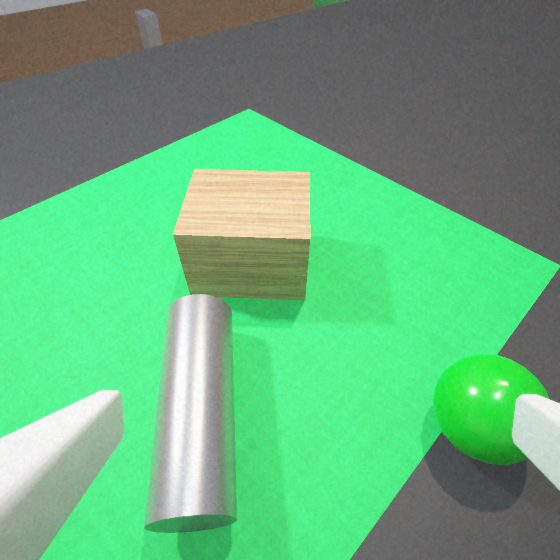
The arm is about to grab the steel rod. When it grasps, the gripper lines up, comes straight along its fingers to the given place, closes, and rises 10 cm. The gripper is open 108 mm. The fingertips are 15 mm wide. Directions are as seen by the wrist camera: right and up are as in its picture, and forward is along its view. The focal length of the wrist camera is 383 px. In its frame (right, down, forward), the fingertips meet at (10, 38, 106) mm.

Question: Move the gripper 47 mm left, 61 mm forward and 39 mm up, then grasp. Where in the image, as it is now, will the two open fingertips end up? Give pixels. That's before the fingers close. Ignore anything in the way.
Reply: (72, 275) and (320, 277)

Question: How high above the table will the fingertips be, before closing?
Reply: 58 mm

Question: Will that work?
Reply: No.
